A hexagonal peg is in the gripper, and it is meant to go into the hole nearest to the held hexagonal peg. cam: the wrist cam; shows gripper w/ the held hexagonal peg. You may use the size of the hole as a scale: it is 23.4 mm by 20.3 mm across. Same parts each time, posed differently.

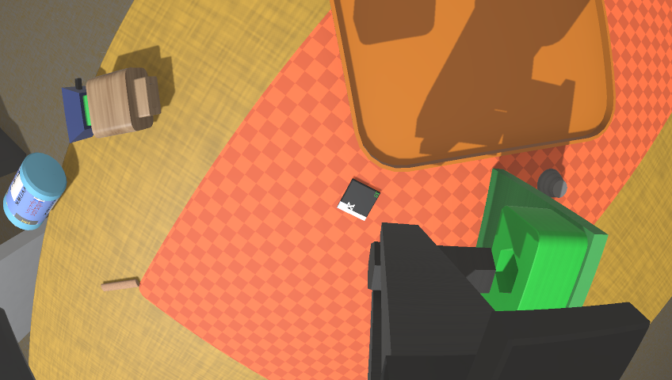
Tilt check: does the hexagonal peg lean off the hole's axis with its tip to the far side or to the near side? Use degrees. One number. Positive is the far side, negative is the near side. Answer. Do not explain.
0

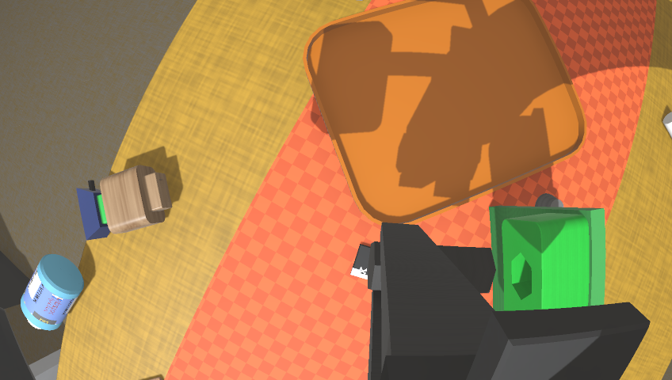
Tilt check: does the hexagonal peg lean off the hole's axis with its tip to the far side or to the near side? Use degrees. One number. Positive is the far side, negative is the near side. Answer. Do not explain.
4

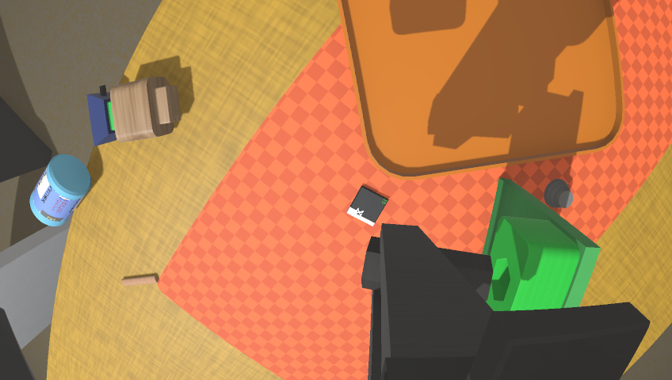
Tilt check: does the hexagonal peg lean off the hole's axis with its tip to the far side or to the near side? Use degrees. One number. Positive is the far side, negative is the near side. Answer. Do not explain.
-8

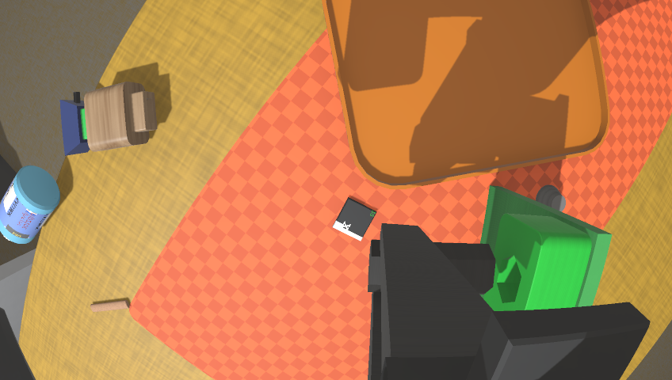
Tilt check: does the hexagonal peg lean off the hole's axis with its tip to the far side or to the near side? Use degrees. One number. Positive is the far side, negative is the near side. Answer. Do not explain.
-5

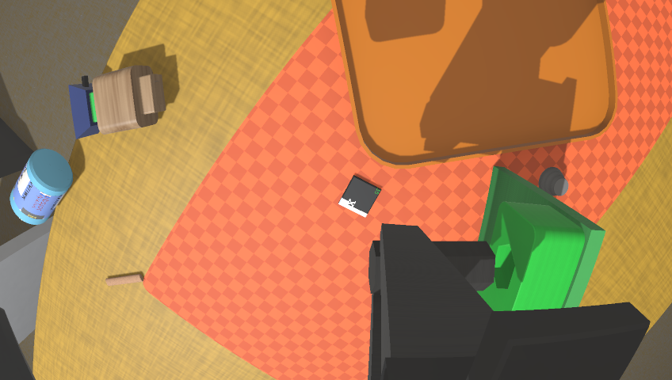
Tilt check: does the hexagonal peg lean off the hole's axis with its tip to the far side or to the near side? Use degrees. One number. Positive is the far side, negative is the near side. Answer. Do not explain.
2
